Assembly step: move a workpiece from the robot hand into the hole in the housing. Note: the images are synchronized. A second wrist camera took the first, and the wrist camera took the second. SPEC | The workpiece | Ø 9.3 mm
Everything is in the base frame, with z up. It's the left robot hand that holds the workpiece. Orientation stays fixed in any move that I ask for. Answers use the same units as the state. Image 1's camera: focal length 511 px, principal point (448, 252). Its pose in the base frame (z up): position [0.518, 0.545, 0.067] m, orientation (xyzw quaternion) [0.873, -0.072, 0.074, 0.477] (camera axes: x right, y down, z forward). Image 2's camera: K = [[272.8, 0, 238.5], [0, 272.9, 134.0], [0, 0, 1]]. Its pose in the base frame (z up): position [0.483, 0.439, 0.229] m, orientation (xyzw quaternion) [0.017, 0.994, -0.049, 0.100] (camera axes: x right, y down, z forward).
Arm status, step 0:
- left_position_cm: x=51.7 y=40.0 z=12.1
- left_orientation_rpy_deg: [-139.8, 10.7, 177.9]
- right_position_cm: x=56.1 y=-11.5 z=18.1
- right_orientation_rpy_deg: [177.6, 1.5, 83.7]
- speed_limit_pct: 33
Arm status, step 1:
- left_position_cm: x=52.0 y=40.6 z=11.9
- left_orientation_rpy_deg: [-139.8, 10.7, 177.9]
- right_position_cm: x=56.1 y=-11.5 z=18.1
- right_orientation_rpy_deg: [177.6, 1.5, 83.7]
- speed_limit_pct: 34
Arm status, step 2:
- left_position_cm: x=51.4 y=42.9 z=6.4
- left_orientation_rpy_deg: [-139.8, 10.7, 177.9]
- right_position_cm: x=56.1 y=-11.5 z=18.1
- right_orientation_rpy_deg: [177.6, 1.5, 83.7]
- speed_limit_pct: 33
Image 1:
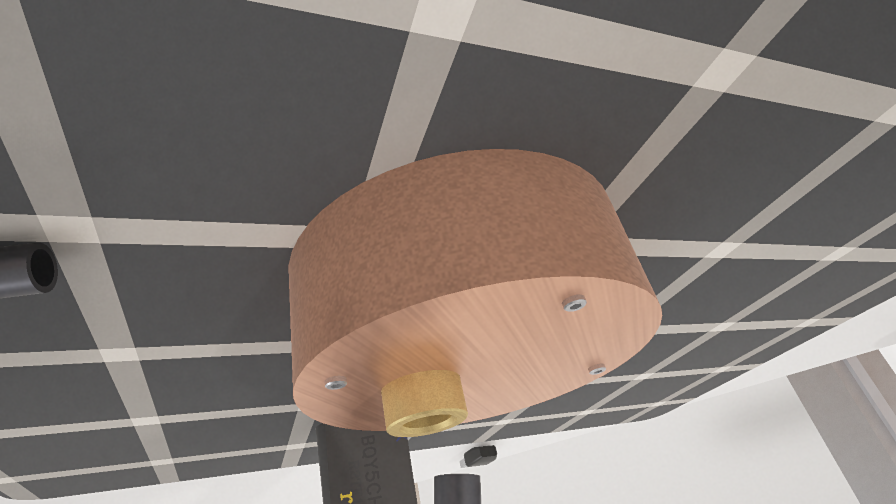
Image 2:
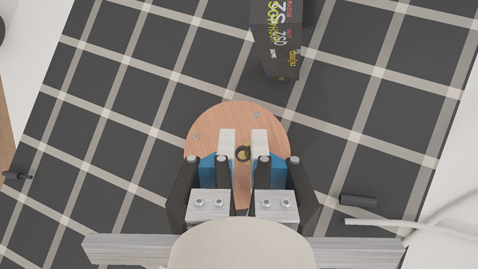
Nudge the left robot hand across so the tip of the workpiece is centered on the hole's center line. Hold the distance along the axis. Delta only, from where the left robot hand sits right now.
x=-0.4 y=-0.2 z=0.0

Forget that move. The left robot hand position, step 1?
x=52.0 y=40.6 z=11.9
